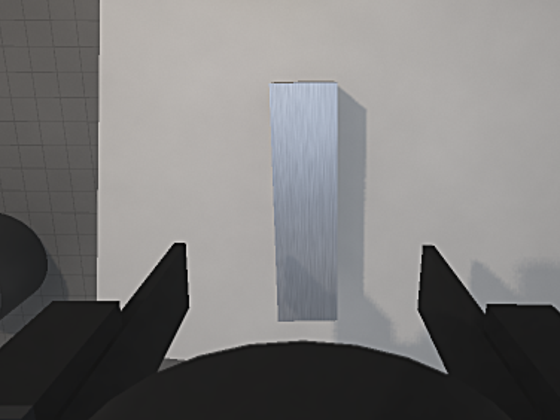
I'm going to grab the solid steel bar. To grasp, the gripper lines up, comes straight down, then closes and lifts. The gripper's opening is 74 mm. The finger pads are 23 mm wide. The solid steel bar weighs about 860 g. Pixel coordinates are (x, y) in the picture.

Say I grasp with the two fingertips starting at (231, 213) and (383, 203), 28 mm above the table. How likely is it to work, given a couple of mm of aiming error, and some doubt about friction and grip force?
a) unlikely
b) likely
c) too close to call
c
